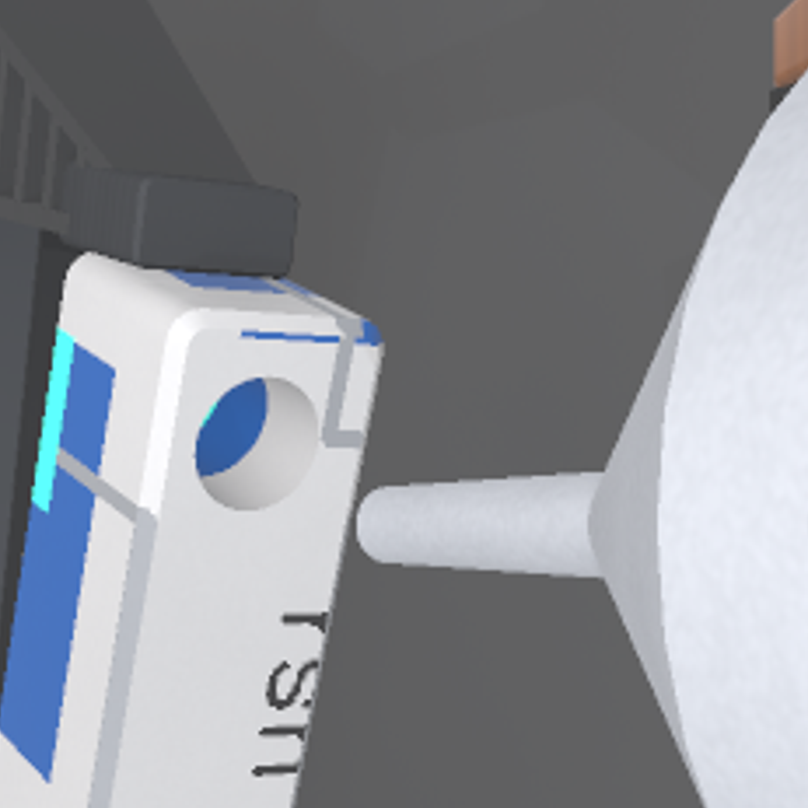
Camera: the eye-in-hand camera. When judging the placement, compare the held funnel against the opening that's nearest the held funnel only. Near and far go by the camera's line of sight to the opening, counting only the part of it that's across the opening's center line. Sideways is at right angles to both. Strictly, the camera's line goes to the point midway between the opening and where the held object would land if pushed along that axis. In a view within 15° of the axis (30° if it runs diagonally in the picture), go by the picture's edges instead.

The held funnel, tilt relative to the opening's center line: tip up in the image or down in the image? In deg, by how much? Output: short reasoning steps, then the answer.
Tip at (387, 524)
30 mm back along its center line: (629, 524)
If it were straight, that would be at (607, 665)
The difference has a component of 129.3 px up in the image
At about 14.04 px/mm, that's 129.3 / 14.04 = 9.2 mm
Its back end leans asin(9.2 / 30) = 18° that way, so its tip points down in the image
So: 18° down
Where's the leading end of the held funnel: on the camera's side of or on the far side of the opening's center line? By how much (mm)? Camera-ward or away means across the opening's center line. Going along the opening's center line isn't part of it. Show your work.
Tip at (387, 524), opening at (258, 444)
Gap along the axis ≈ 28.7 mm
Pushed straight in, it lands at (225, 421)
Its miss has a component of 39.8 px towards the camera
Scale that way ≈ 8.92 px/mm
Offset = 39.8 / 8.92 = 4.5 mm
So: 4.5 mm to the camera's side
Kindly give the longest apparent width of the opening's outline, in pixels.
141
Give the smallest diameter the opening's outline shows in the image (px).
116
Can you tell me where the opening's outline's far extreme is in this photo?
(306, 475)
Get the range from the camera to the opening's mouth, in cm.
20.1 cm
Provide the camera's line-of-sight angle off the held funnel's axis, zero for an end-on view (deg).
35
